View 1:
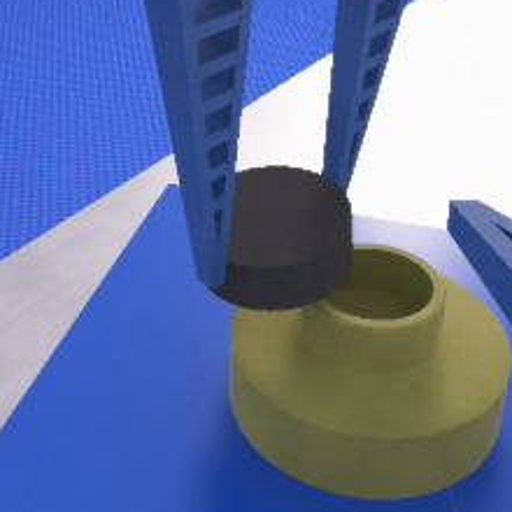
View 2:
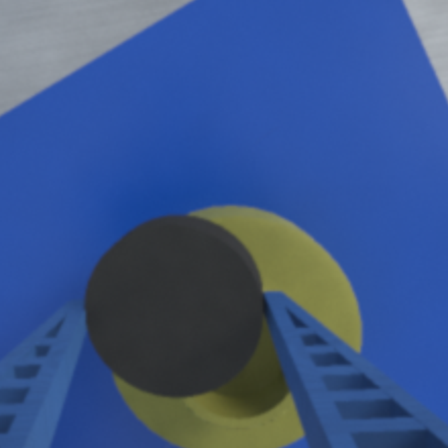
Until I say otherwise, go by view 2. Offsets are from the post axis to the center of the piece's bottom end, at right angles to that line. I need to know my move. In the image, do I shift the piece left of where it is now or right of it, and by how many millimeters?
Right of it, 13.0 mm

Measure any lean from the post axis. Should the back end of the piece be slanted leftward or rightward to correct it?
It should be slanted rightward.

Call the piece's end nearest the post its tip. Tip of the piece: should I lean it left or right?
Left.

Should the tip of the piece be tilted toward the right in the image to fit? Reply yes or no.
no

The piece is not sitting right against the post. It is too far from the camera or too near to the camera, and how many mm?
Too near to the camera, by 24.3 mm.

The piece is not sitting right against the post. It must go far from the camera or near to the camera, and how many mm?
Far from the camera, by 24.3 mm.

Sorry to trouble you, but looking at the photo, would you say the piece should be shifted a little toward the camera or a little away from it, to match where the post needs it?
away
